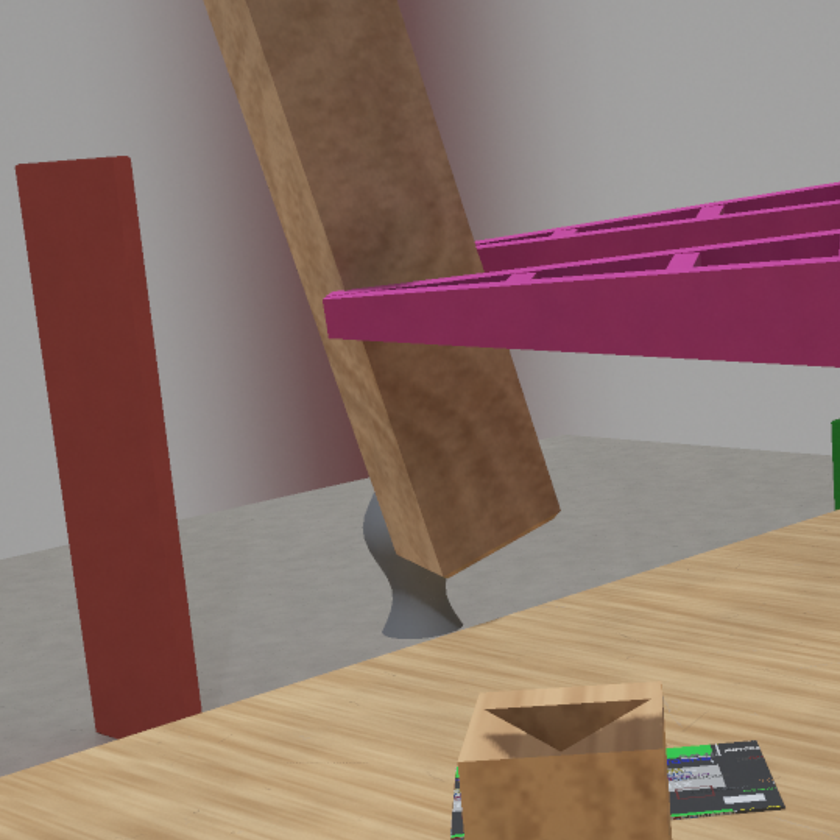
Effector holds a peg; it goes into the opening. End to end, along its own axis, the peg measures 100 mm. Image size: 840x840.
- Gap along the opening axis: 32.6 mm
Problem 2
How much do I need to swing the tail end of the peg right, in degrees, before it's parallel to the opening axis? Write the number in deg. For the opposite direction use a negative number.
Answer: 13
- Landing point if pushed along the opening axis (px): (487, 753)
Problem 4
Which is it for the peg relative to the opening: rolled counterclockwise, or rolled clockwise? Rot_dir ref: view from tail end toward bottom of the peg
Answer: Clockwise
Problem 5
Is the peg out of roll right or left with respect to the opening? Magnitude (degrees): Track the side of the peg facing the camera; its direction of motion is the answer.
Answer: Left, 7°
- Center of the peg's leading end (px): (468, 551)
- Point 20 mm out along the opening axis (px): (556, 602)
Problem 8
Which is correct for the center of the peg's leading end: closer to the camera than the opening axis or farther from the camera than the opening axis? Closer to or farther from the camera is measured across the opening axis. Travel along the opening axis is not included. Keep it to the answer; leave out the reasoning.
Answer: Closer
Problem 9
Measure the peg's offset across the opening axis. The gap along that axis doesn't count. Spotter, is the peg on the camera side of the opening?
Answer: Yes
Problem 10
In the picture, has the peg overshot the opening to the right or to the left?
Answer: It has overshot to the left.
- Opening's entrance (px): (565, 719)
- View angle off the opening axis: 72°
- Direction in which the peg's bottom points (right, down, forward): [0.28, 0.93, 0.25]
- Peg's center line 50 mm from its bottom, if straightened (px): (438, 220)
